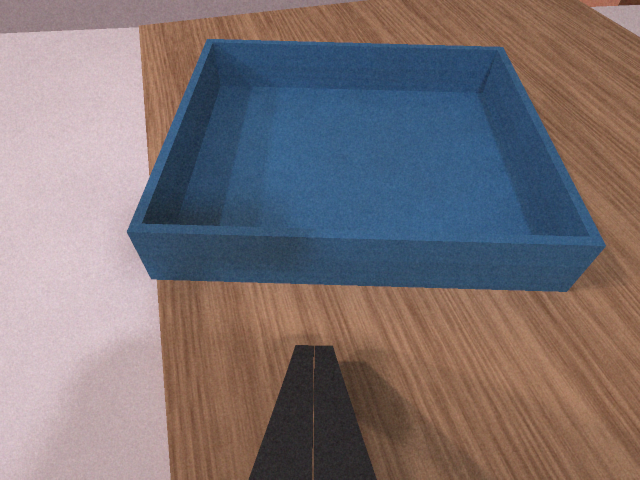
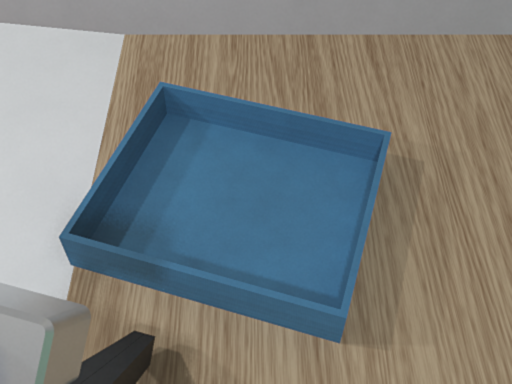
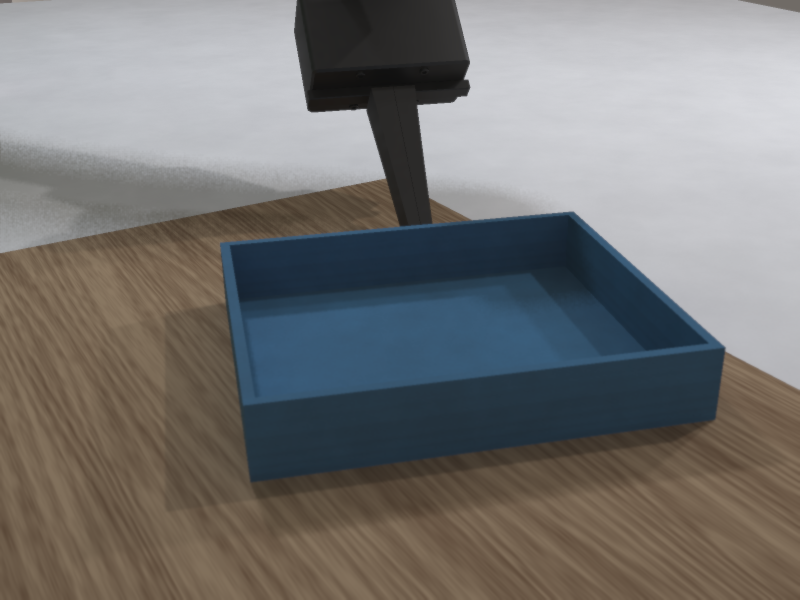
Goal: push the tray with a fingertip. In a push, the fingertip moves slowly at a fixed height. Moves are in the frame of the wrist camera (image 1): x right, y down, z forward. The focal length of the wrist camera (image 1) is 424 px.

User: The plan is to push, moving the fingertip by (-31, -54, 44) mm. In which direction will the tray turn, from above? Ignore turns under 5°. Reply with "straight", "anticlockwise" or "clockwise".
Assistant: clockwise
